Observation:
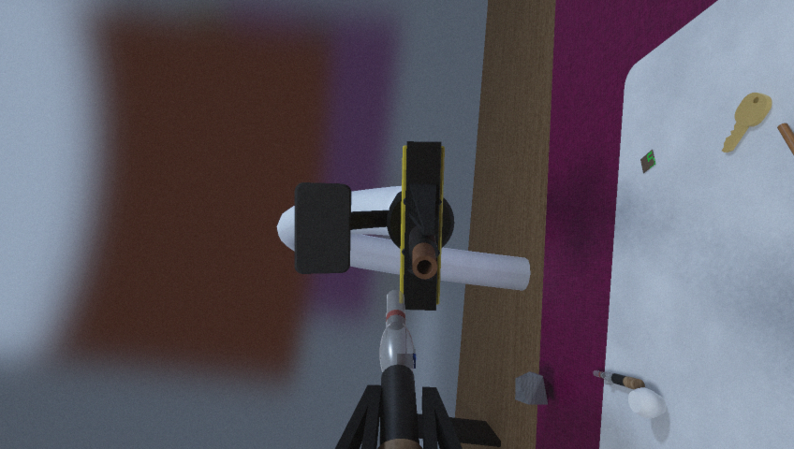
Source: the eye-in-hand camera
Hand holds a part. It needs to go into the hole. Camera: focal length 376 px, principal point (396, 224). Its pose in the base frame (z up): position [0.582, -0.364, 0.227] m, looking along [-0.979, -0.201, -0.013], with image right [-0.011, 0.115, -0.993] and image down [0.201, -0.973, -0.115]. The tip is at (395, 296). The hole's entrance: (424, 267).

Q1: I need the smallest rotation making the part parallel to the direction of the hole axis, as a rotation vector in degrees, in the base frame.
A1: [0, -4, 10]
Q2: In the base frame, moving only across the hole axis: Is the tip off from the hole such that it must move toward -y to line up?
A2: yes
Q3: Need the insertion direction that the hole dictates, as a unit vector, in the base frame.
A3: [-1.00, 0.07, -0.02]
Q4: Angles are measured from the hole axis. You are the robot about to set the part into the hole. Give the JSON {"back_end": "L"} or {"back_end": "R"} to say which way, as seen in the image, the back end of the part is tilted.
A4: {"back_end": "R"}
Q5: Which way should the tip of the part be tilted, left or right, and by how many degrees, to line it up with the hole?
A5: Right, 3 degrees
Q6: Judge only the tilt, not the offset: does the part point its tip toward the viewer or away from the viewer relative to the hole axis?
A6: toward
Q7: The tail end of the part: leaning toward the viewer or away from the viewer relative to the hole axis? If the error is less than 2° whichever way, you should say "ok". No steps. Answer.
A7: away
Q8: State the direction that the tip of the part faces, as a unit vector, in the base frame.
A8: [-0.97, 0.23, 0.06]
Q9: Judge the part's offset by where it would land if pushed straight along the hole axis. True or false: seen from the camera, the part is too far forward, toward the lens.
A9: True
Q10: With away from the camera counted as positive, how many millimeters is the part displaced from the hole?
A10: -3 mm
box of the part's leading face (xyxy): [386, 289, 404, 303]
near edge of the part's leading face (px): (395, 289)
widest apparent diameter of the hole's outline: 15 px
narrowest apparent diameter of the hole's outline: 14 px
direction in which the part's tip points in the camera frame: [-0.02, -0.43, 0.90]
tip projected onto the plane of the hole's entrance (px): (398, 261)
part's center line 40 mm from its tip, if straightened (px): (387, 378)
